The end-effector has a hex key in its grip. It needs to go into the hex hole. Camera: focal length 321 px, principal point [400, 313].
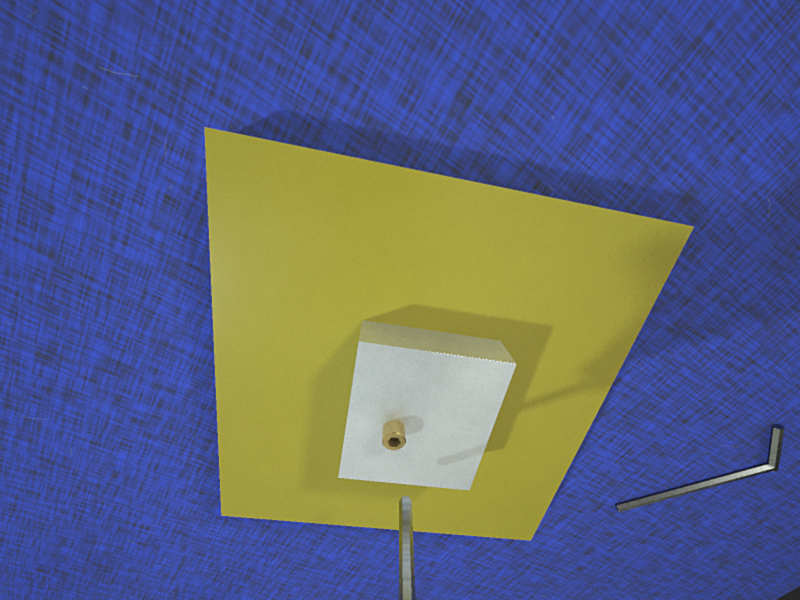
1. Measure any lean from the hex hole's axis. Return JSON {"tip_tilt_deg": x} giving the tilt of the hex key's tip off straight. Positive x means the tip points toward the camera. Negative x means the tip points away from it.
{"tip_tilt_deg": -9}
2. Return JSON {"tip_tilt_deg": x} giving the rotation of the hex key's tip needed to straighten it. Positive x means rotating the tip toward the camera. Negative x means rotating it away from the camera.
{"tip_tilt_deg": 9}
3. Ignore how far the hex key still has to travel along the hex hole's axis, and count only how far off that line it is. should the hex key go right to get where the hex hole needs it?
no
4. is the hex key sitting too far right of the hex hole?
yes
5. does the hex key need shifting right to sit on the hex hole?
no
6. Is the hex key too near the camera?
No
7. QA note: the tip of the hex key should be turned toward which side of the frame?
Left
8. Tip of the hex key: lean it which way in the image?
Left
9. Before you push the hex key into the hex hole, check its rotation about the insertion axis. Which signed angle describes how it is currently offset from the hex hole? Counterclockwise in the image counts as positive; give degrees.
+11°
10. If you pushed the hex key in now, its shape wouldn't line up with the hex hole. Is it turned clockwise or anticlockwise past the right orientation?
It's turned anticlockwise past it.
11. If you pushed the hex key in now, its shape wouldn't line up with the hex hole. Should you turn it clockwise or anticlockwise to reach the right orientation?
Turn it clockwise.
